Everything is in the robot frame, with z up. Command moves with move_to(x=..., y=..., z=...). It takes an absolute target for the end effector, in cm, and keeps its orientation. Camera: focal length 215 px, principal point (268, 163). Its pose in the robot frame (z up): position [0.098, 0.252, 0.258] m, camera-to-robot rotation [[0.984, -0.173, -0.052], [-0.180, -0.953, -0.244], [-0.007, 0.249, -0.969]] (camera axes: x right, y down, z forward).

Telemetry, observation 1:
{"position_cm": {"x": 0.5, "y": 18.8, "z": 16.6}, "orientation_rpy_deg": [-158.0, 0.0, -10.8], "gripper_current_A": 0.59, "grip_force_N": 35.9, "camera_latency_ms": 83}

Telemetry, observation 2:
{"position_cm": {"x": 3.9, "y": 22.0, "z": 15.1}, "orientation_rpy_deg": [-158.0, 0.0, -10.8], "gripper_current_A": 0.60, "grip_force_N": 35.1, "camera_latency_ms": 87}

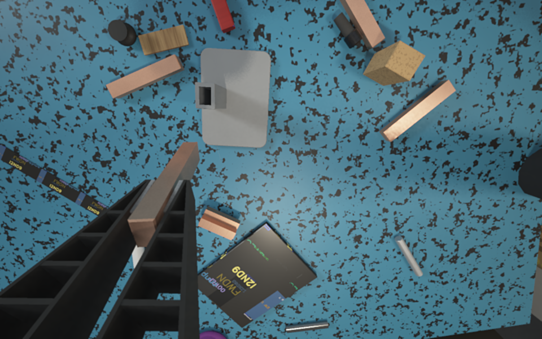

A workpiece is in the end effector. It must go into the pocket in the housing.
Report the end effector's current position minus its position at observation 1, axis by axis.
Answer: {"x": 3.4, "y": 3.2, "z": -1.5}
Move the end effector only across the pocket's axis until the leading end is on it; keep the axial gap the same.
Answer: move_to(x=4.8, y=26.1, z=15.1)
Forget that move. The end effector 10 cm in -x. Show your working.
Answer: Now at {"x": 3.9, "y": 22.0, "z": 15.1}
Move by {"x": -10.0, "y": 0.0, "z": 0.0}
x: 3.9 - 10.0 = -6.1
y: 22.0 + 0.0 = 22.0
z: 15.1 + 0.0 = 15.1
Final answer: move_to(x=-6.1, y=22.0, z=15.1)
